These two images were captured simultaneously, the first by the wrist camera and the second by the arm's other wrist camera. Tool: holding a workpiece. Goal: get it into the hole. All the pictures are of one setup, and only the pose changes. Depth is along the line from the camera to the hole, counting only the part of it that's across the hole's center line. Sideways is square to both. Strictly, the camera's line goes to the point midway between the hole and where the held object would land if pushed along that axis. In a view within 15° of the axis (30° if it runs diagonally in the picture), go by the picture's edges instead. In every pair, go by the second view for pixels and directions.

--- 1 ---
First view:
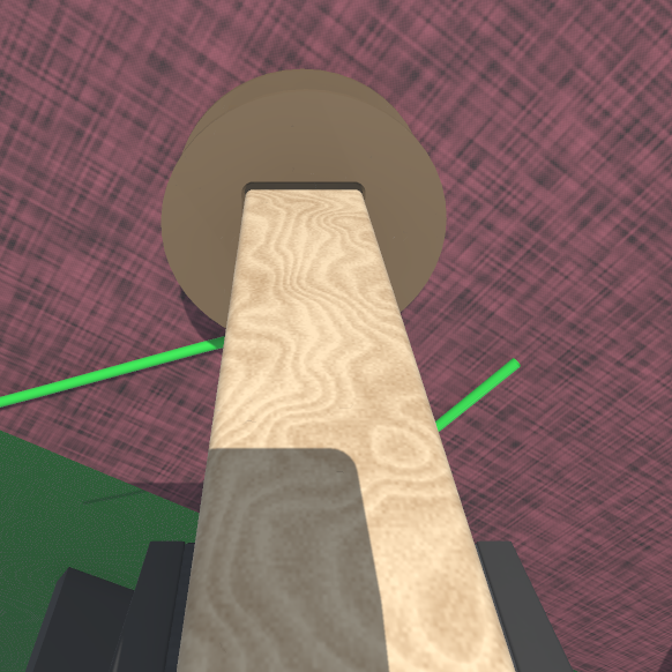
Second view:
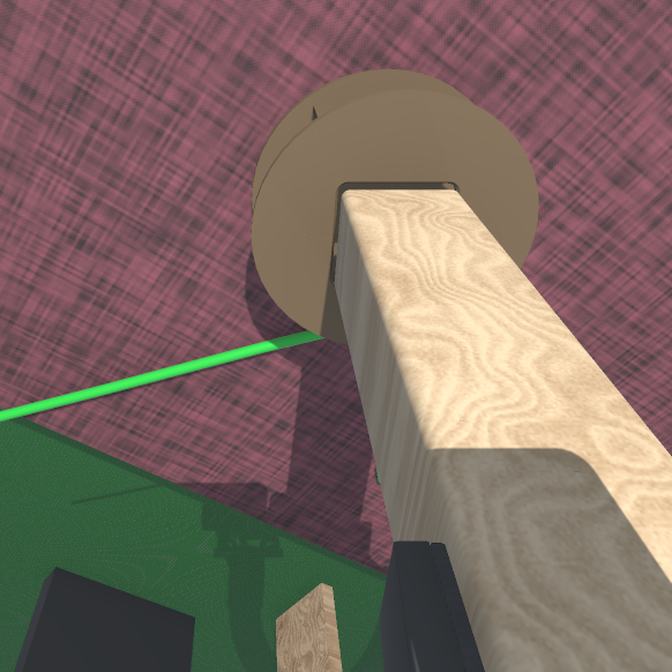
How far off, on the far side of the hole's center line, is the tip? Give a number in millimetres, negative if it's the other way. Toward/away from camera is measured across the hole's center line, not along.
0.0
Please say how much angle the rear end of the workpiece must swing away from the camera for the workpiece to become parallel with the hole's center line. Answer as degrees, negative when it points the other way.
0
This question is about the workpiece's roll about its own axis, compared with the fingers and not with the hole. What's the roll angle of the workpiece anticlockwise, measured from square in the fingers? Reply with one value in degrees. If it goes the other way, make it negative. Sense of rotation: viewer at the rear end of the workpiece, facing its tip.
0
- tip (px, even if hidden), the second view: (393, 240)

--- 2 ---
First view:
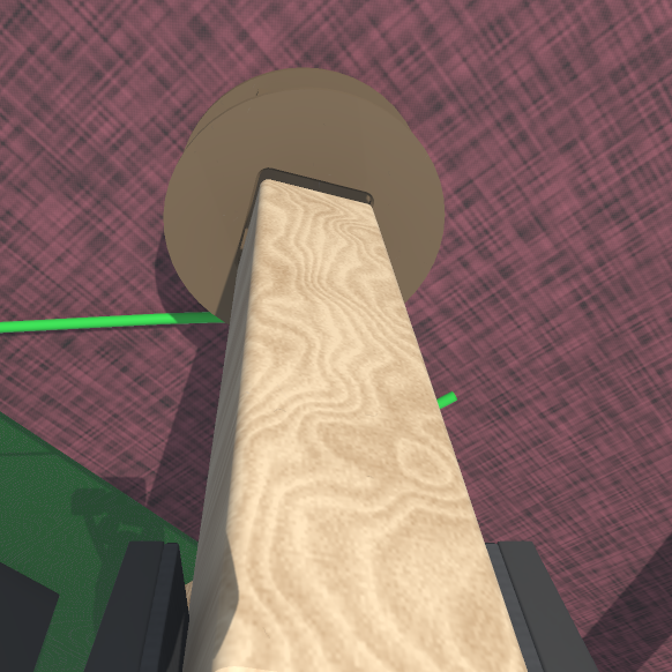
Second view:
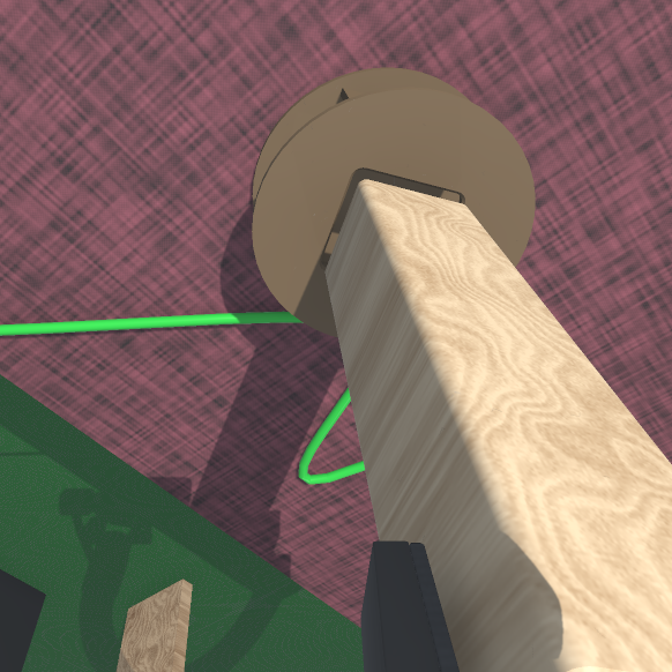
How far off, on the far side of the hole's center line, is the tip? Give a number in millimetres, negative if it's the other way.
0.1
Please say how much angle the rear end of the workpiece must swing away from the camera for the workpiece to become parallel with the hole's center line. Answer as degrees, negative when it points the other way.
0
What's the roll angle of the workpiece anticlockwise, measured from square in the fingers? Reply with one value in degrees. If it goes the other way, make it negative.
-15
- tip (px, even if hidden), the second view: (393, 241)

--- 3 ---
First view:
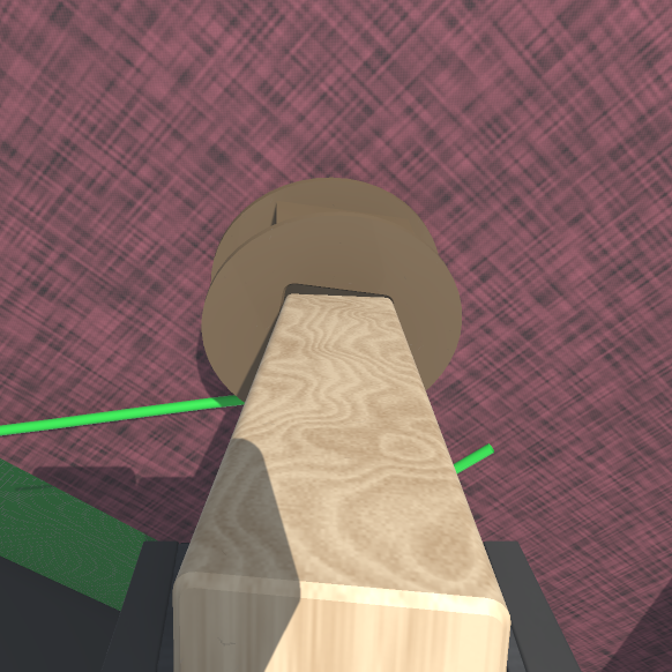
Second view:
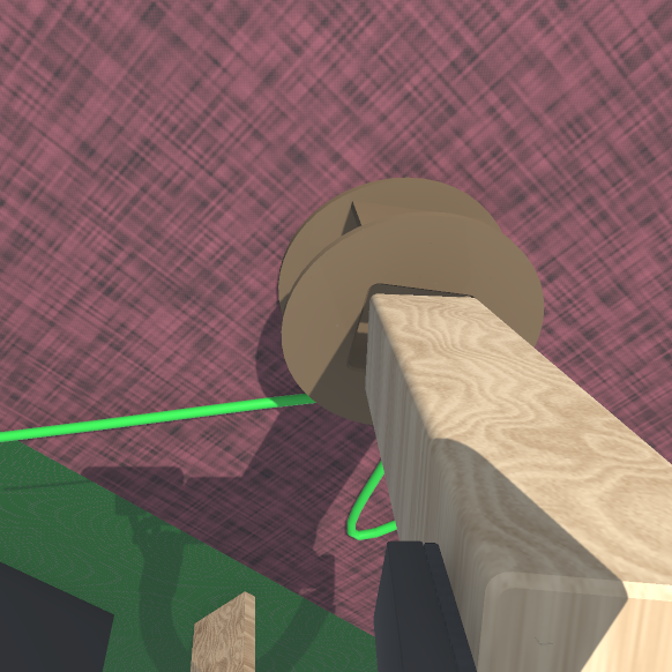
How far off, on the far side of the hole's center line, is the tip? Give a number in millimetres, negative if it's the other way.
-0.4
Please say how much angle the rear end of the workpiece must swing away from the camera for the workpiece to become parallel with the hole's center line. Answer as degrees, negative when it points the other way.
20
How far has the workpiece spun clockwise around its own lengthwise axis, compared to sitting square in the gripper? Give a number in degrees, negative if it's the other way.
1
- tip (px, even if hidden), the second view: (420, 346)

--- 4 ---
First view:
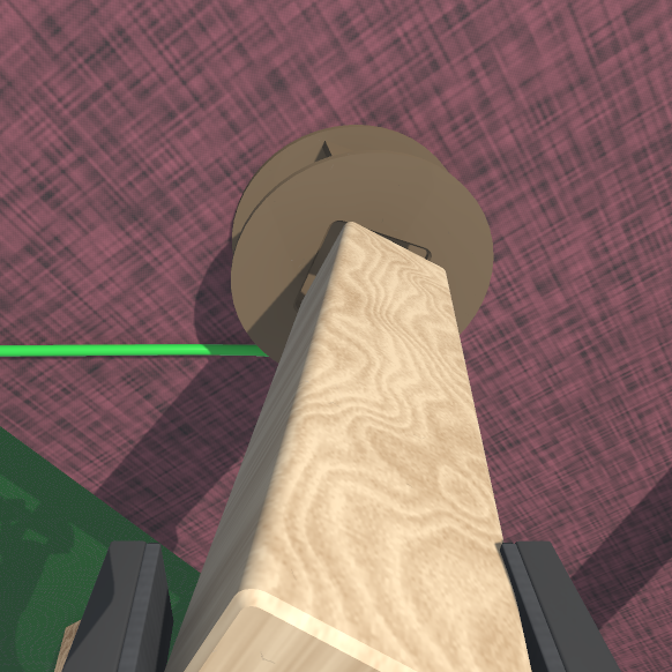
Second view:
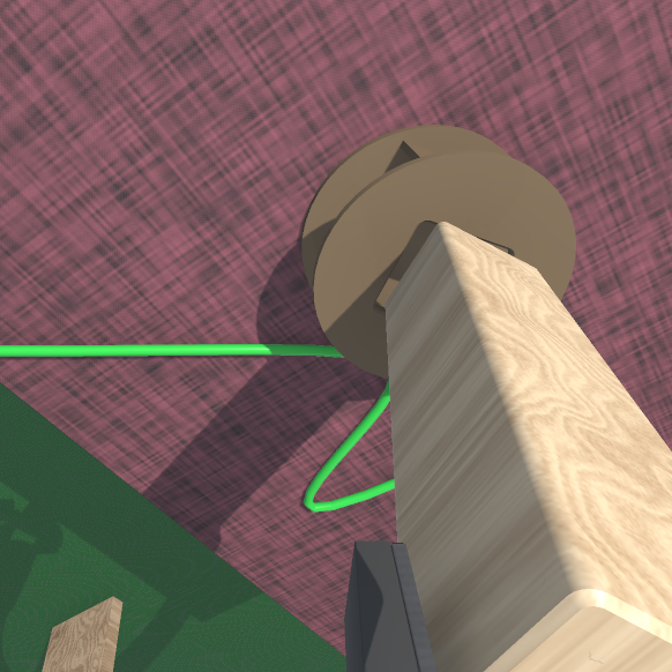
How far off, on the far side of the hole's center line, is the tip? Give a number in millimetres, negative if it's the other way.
-2.4
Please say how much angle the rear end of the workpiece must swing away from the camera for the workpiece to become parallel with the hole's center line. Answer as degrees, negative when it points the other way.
15
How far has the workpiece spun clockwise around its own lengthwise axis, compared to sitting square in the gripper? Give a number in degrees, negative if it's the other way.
25
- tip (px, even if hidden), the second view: (458, 289)

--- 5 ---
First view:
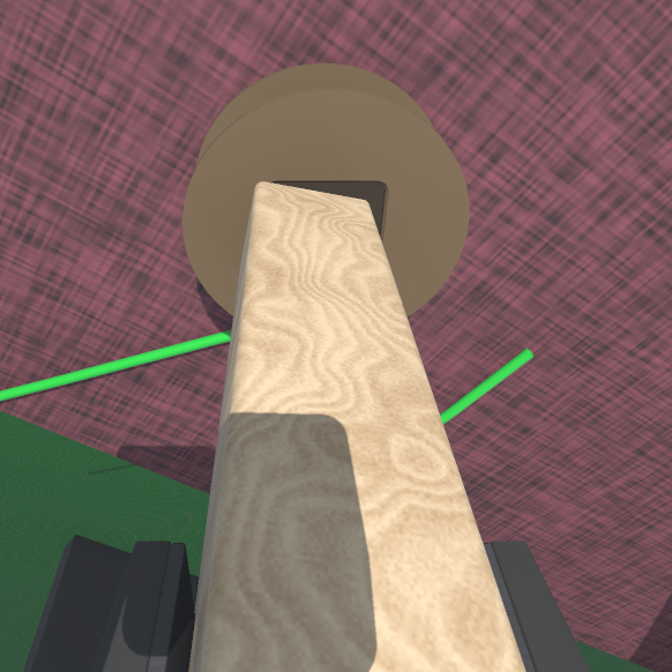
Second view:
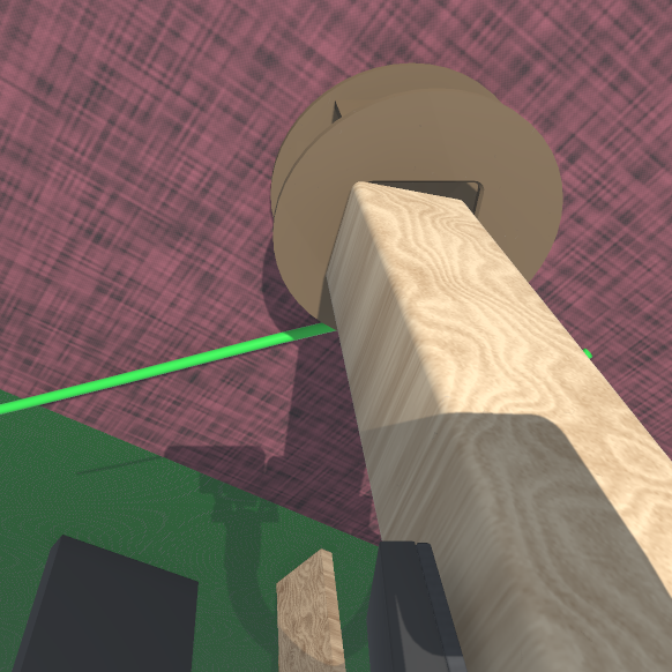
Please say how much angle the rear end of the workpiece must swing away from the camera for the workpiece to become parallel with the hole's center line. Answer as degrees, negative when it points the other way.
3
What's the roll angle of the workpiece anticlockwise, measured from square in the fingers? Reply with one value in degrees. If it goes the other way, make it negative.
-11
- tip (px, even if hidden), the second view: (392, 240)
